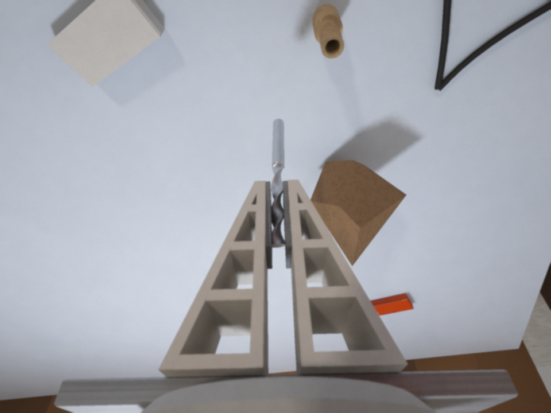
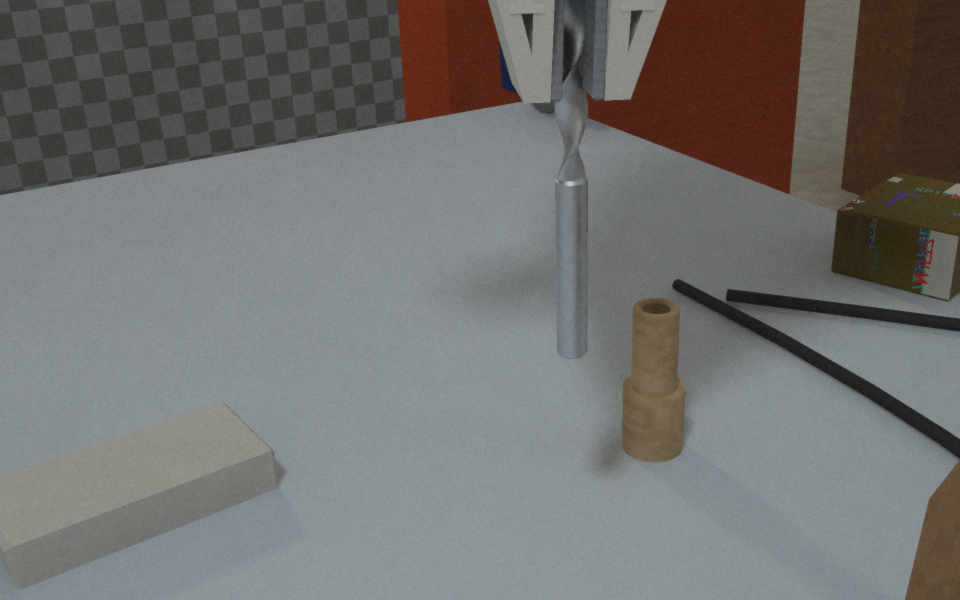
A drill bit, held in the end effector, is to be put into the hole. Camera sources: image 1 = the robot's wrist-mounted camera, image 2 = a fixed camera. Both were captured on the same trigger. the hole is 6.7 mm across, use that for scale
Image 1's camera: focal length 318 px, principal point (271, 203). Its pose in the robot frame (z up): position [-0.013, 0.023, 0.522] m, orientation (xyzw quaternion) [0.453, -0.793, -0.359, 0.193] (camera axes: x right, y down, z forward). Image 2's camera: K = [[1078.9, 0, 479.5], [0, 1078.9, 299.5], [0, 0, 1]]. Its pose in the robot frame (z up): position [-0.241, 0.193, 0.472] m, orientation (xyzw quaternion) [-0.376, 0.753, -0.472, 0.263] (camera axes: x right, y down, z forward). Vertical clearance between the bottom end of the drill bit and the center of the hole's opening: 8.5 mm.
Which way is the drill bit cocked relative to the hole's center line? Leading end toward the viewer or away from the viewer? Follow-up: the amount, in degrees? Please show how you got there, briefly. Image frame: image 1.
If it were straight, the drill bit would be seen about 34° from end-on
It's seen about 34° from end-on
Its rear end leans 34 - 34 = 0°
Final answer: 0°

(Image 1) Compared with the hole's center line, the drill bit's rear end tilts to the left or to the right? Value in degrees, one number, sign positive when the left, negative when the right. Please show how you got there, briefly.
Leading end at (278, 122)
50 mm back along its center line: (277, 188)
If it were straight, that would be at (277, 188)
The difference has a component of 0.1 px to the right
At about 2.29 px/mm, that's 0.1 / 2.29 = 0.0 mm
Its rear end leans asin(0.0 / 50) = 0° that way
Final answer: 0

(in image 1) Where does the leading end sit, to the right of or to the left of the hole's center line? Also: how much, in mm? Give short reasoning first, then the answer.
Leading end at (278, 122), hole at (332, 47)
Gap along the axis ≈ 8.5 mm
Pushed straight in, it lands at (278, 114)
Its miss has a component of 59.9 px to the left
Scale that way ≈ 1.96 px/mm
Offset = 59.9 / 1.96 = 30.6 mm
Final answer: Left, 30.6 mm

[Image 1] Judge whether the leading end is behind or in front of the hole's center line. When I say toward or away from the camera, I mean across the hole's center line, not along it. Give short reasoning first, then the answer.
Image 1: leading end at (278, 122), hole at (332, 47)
Image 2: leading end at (572, 353), hole at (656, 306)
Let g be the gap along the axis, d the offset away from image 1's camera, and s the offset to the right in image 1
s ≈ -30.5 mm
In image 1 it looks 25.3 mm out along the axis: 0.4 g + 0.89 d + 0.21 s = 25.3
In image 2 it looks -9.6 mm out along the axis: 0.91 g - 0.39 d + 0.16 s = -9.6
Solving: g = 8.5 mm, d = 31.8 mm
Final answer: Behind
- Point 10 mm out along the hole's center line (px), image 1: (335, 56)
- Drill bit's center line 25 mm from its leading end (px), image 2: (571, 233)
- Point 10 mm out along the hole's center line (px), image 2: (657, 266)
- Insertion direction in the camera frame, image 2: [0.04, 0.91, 0.42]
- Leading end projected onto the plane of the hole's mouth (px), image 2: (572, 391)
